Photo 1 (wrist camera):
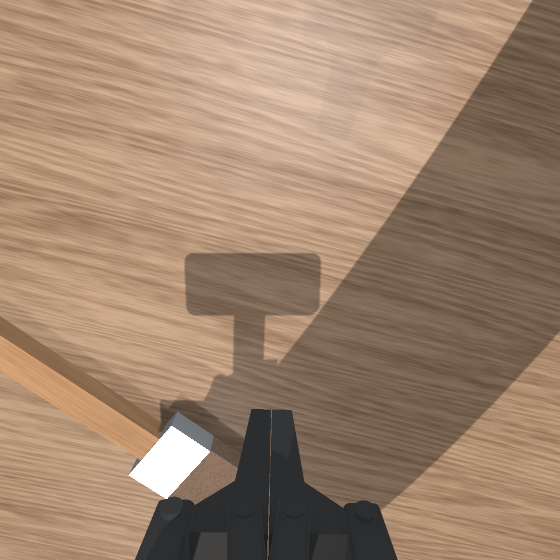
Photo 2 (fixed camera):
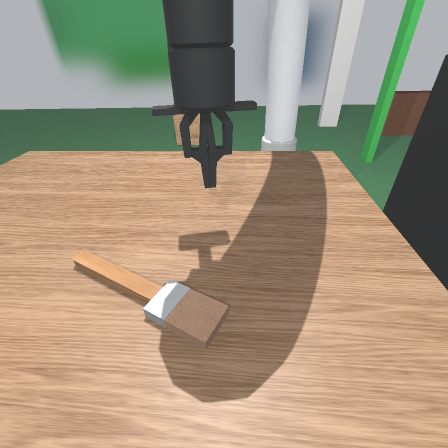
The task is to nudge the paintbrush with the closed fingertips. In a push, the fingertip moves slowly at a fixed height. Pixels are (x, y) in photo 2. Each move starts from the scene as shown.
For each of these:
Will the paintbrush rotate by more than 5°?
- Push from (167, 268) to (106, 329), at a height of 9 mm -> Yes.
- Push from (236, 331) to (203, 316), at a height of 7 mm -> No.
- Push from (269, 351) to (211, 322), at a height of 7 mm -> No.
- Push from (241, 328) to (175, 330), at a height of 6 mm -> Yes.
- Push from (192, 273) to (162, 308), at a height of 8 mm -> Yes.
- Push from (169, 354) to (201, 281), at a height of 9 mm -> Yes.
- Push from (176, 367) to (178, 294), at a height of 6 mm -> Yes.
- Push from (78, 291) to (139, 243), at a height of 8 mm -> Yes.
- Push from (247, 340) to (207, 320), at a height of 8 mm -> No.
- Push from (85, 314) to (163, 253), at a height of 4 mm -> Yes.
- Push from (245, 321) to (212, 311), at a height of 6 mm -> No.
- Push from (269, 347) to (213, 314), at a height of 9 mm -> No.
